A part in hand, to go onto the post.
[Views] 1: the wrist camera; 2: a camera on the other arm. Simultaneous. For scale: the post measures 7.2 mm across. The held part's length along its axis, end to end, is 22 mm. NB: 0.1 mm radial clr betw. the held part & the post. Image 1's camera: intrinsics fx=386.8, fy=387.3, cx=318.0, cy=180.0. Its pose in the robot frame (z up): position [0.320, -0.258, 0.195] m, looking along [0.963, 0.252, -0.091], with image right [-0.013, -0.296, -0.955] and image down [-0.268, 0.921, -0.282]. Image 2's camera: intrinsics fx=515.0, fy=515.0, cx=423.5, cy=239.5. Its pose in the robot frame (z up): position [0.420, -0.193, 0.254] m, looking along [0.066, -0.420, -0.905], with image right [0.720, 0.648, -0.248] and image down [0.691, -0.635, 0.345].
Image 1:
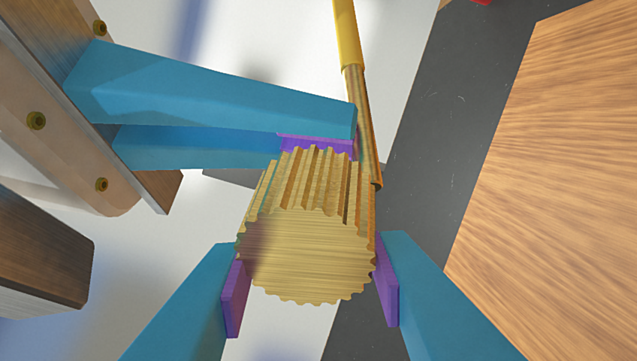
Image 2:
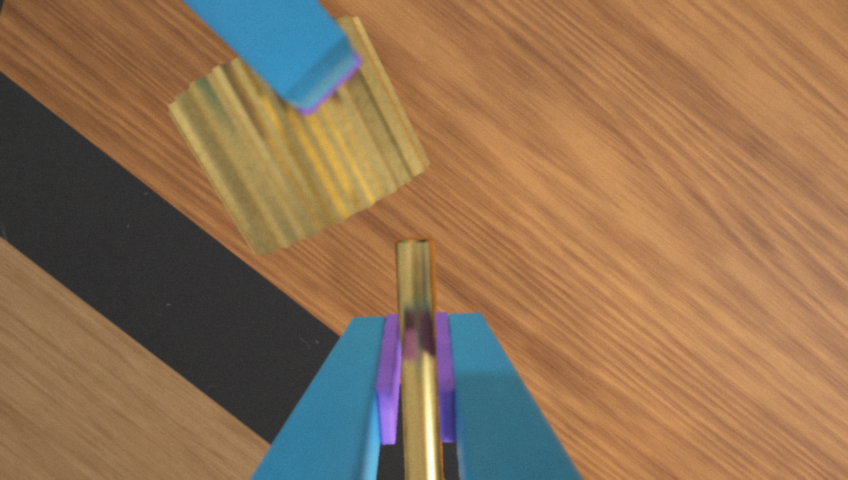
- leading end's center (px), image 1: (316, 195)
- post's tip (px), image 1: (370, 188)
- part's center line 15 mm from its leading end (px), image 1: (308, 236)
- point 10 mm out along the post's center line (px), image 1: (375, 220)
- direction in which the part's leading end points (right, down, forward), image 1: [0.12, -0.58, 0.81]
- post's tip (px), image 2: (414, 238)
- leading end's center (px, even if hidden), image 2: (343, 206)
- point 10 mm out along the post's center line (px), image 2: (412, 182)
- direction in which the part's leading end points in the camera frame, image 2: [0.44, 0.87, 0.24]
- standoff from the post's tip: 6.5 mm
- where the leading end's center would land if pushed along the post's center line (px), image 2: (345, 249)
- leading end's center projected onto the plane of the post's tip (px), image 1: (315, 173)
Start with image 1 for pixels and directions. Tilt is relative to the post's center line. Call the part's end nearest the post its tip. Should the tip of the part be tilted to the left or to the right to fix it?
The tip should be tilted to the left.
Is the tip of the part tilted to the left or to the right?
The tip is tilted to the right.
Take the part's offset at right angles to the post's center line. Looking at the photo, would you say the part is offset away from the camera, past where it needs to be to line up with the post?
No
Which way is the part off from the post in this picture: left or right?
left
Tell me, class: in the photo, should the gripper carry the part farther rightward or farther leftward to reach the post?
It should carry it farther rightward.
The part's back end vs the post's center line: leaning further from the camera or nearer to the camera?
nearer
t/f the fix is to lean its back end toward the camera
false
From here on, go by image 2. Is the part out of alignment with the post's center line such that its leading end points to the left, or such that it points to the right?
right
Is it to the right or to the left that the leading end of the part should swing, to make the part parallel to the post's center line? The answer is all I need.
left
